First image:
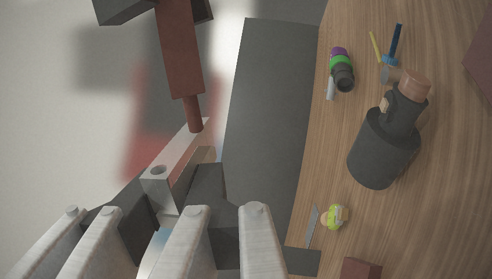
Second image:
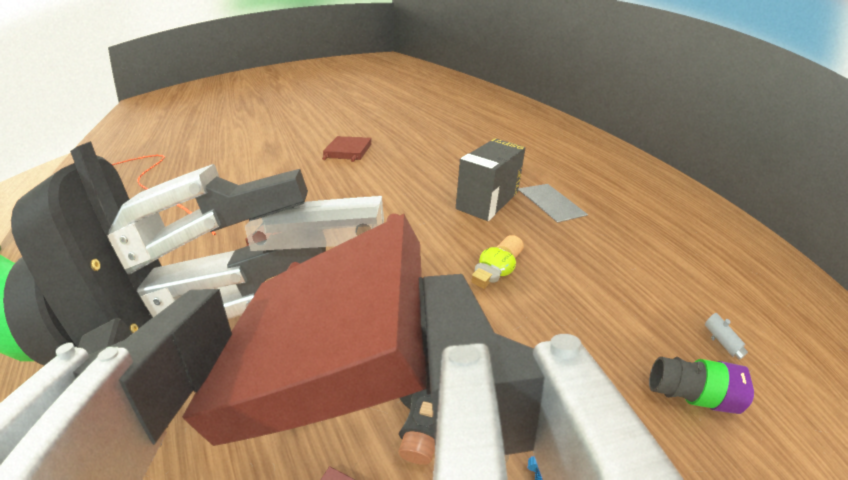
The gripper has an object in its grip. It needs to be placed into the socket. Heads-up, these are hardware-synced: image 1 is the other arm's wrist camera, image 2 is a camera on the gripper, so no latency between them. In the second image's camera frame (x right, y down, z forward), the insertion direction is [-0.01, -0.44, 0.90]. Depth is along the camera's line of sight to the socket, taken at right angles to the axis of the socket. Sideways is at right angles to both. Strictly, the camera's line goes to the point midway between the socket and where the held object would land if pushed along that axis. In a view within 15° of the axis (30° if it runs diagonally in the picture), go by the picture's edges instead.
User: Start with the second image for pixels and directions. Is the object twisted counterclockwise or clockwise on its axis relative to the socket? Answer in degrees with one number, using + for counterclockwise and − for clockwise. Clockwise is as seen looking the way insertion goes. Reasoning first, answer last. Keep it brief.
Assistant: Across its leading end, its midline runs from (339, 239) to (346, 250)
Matched to the socket, that would run from (342, 238) to (344, 251)
So it's rolled about 23° counterclockwise
So: +23

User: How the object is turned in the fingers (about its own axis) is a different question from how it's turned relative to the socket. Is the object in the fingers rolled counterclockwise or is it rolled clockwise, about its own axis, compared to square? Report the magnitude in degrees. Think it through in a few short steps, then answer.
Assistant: Across its leading end, its midline runs from (339, 239) to (346, 250)
Square in the fingers, that would run from (341, 238) to (344, 251)
So it's rolled about 23° counterclockwise
So: counterclockwise, 23°

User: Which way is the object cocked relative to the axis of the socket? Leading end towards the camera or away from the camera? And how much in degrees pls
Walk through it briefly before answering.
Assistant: If it were straight, the object would be seen about 28° from end-on
It's seen about 27° from end-on
Its back end leans 28 - 27 = 1° towards the camera, so its leading end points away from the camera
So: away, 1°
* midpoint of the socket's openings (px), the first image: (180, 141)
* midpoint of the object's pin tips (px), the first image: (193, 114)
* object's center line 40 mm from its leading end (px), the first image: (175, 23)
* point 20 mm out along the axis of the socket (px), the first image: (169, 92)
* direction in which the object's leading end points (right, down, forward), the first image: [0.13, 0.89, 0.44]
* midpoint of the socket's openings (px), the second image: (309, 234)
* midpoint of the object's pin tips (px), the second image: (343, 245)
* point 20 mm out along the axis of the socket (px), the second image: (294, 261)
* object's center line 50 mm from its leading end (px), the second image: (309, 334)
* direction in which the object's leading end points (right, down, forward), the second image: [-0.01, -0.42, 0.91]
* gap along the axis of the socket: 5.9 mm
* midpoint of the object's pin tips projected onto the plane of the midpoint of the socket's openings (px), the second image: (345, 237)
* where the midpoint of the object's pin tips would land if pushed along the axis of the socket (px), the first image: (196, 127)
